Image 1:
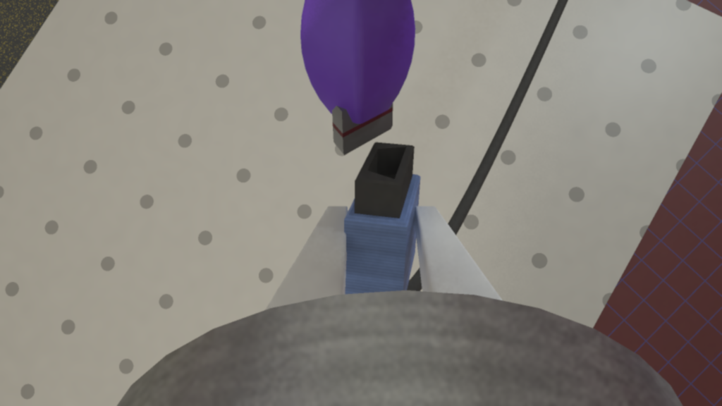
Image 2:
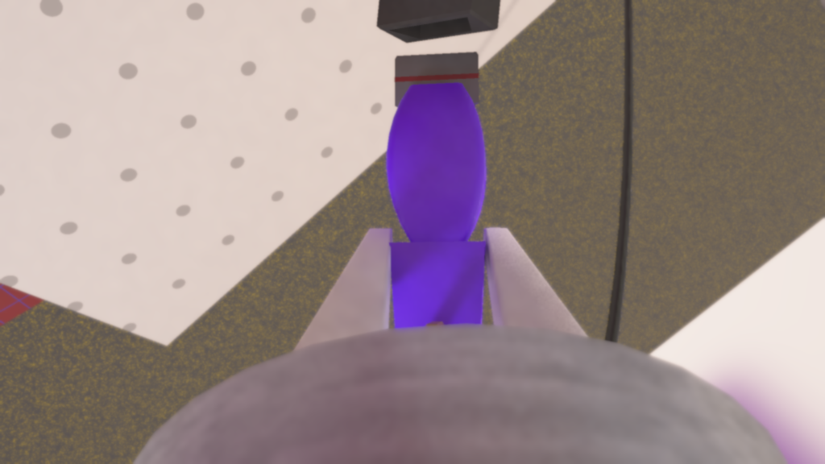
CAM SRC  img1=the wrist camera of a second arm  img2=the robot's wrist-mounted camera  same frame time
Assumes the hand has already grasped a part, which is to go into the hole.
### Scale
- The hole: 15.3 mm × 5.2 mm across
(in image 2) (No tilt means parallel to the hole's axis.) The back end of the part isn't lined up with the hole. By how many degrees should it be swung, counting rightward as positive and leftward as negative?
-6°
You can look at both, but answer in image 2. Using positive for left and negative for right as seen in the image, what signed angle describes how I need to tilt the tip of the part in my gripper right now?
-6°
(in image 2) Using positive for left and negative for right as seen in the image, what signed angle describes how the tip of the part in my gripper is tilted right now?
6°
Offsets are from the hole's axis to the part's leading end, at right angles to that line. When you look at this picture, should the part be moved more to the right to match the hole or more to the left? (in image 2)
left
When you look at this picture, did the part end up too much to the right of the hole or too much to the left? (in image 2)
right
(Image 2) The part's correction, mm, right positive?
-1 mm
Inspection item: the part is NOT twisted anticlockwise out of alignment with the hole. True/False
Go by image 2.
True
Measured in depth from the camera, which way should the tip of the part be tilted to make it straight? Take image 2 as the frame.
Toward the camera
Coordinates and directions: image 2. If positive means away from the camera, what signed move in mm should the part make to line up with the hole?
-7 mm
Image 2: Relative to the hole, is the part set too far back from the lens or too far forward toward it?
Too far back from the lens, 7 mm.
